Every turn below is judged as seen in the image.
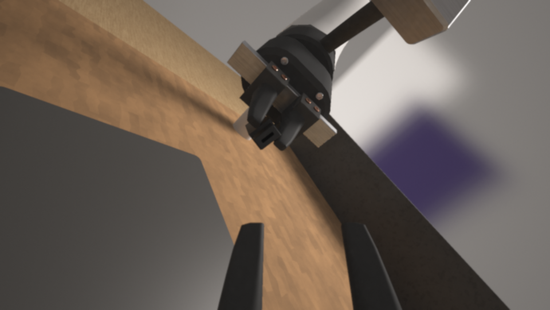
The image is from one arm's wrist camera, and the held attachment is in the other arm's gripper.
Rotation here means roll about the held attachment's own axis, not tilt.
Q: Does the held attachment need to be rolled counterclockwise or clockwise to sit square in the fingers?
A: counterclockwise
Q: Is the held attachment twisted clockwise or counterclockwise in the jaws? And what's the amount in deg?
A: clockwise, 11 deg
